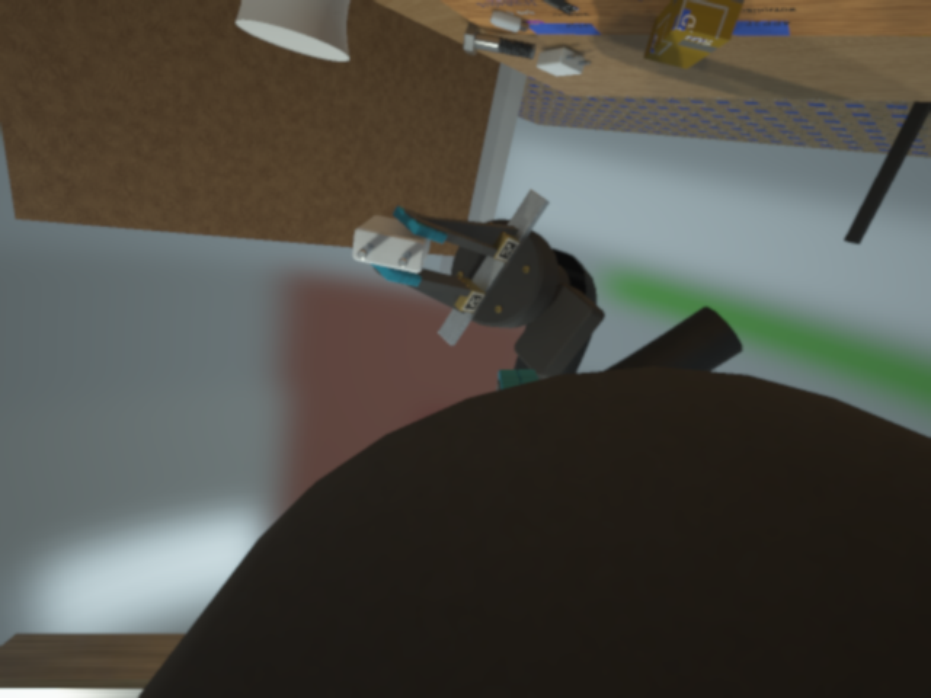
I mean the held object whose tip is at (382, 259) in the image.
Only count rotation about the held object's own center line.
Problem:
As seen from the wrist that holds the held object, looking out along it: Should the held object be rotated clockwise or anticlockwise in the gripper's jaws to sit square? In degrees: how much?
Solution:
Anticlockwise, 20°
